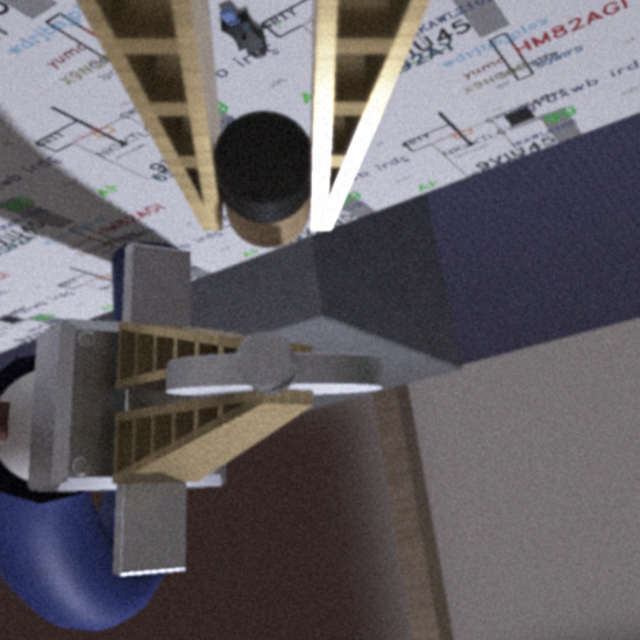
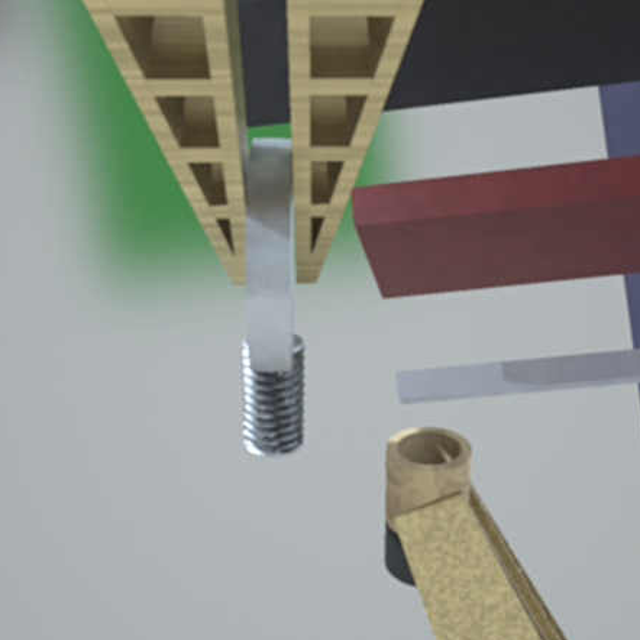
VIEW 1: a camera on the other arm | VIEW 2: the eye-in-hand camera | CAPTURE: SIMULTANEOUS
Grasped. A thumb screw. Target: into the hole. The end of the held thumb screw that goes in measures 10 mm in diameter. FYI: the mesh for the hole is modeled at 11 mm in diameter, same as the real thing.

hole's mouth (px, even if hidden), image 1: x=268, y=207
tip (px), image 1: x=264, y=359
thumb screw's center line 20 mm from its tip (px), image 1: x=271, y=370
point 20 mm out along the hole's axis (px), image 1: x=271, y=239
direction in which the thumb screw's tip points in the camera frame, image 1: [0.01, -0.21, -0.98]
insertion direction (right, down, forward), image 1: [0.04, -0.24, -0.97]
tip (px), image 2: x=274, y=444
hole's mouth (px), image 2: x=428, y=447
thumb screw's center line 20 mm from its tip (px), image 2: x=273, y=331
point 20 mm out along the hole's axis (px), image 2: x=433, y=339
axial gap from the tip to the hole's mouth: 2.2 mm
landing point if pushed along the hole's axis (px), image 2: x=274, y=456
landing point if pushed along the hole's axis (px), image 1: x=264, y=357
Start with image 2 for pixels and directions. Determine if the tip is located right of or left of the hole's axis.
left
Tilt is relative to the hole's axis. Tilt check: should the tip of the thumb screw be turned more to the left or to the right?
right
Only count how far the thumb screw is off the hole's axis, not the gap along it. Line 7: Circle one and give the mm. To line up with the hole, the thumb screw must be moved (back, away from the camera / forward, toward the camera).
Back, away from the camera, 2.6 mm
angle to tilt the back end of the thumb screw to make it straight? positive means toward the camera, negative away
+2°
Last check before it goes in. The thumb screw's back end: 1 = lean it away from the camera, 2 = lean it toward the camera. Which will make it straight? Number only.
2
